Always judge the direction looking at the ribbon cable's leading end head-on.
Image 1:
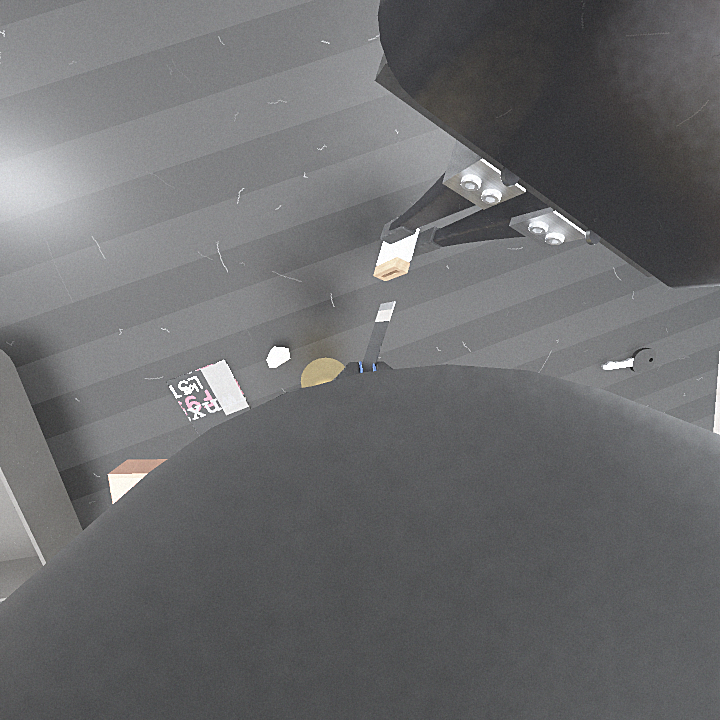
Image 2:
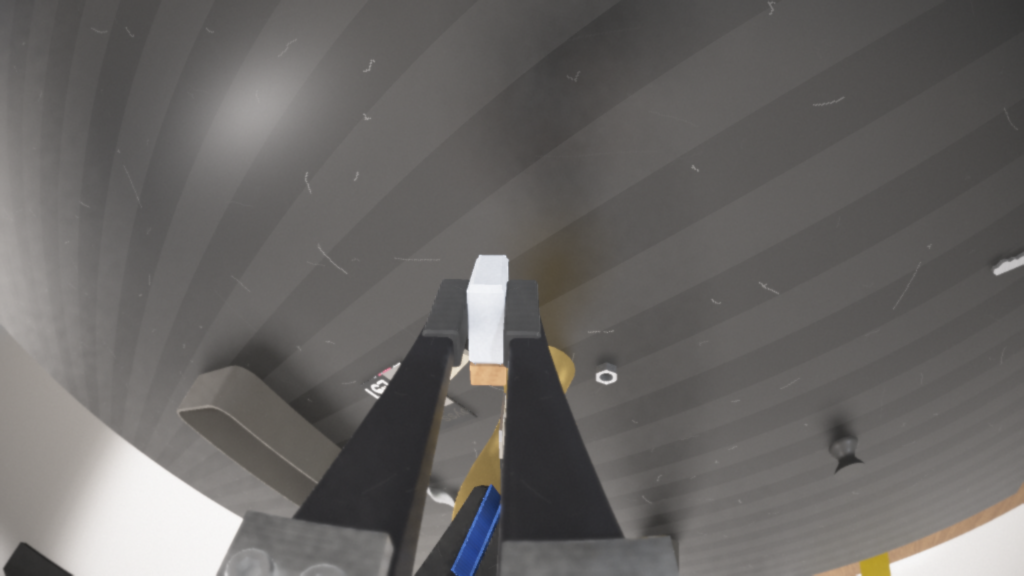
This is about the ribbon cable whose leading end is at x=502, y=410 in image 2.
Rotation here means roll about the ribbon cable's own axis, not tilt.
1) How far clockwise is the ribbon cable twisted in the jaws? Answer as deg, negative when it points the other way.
-21.1
